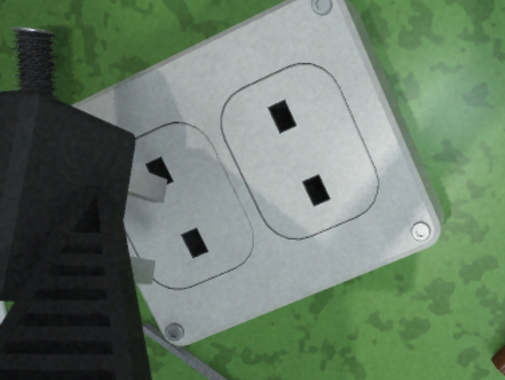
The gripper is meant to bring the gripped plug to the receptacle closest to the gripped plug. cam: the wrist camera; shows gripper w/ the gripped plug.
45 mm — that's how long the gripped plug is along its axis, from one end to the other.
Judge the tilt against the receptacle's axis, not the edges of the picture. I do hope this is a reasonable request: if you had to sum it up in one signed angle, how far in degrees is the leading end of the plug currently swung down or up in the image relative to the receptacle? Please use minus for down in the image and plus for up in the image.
-25°

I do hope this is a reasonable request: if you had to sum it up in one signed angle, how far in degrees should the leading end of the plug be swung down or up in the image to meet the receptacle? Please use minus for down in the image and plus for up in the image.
+25°

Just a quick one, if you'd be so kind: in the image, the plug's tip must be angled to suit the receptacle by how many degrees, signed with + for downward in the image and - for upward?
-25°

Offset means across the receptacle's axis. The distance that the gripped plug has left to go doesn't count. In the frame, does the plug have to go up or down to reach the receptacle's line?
It has to go up in the frame.

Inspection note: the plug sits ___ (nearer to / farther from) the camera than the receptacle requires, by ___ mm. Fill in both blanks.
Farther from, 1.6 mm

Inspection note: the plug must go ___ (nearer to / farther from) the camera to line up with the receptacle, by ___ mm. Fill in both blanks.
Nearer to, 1.6 mm

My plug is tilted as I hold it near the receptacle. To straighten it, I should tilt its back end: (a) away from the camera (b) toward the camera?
b

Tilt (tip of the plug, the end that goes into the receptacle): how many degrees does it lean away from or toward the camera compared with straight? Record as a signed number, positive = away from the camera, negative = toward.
-6°

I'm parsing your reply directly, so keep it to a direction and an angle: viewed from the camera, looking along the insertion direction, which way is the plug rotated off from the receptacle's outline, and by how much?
clockwise 23°

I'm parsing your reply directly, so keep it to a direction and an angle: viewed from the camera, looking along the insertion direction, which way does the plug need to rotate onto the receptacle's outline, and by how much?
counterclockwise 23°

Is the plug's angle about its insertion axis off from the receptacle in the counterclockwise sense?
No.
